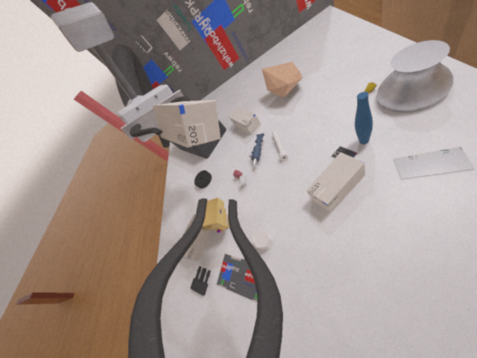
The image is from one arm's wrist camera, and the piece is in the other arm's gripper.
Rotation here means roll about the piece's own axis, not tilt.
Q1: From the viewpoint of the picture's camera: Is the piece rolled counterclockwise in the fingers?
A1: no
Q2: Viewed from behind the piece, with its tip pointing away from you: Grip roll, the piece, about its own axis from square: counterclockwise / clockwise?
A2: counterclockwise
